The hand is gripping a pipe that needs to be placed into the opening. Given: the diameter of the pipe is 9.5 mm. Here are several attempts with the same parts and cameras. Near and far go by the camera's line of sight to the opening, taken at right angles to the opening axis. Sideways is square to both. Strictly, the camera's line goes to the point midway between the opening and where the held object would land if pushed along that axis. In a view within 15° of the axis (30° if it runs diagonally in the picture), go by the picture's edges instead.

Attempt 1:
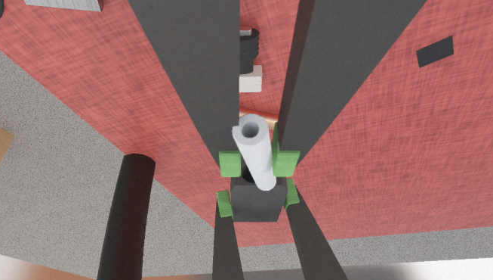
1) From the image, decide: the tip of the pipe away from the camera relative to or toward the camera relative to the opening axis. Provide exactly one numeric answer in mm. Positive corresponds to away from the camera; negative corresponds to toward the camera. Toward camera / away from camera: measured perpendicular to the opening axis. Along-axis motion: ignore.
-6
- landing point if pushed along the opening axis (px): (264, 185)

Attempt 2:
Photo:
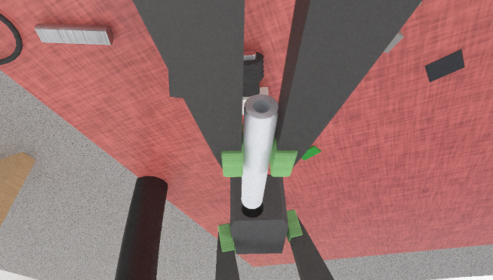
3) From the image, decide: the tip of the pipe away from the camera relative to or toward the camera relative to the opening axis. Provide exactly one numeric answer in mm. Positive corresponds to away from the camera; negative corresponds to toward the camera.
-2
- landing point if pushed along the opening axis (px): (252, 209)

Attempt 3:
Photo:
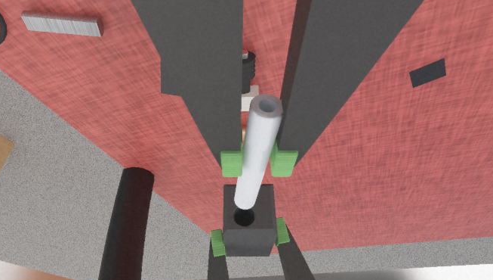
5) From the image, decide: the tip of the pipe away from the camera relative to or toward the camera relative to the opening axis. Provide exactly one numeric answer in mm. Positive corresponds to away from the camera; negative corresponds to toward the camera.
-1
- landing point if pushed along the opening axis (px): (243, 216)

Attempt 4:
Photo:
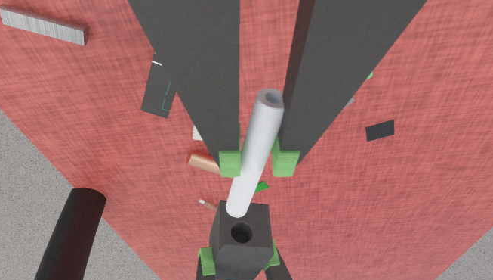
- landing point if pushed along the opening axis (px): (227, 230)

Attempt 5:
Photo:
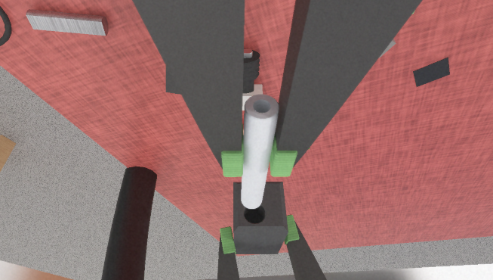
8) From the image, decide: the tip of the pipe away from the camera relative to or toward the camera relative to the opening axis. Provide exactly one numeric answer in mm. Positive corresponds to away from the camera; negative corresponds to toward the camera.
-2
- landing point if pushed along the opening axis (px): (249, 215)

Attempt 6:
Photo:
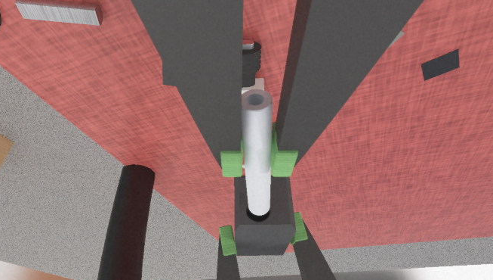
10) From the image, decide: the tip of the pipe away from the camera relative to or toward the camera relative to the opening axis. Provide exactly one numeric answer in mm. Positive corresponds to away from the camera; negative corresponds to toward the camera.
0
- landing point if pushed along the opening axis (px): (258, 209)
